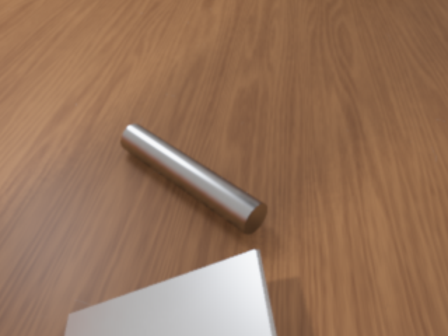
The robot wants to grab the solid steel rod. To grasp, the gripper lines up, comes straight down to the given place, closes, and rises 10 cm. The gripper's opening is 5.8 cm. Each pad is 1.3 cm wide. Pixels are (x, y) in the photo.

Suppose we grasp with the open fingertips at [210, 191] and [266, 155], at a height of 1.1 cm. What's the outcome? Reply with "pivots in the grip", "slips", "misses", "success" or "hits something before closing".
hits something before closing
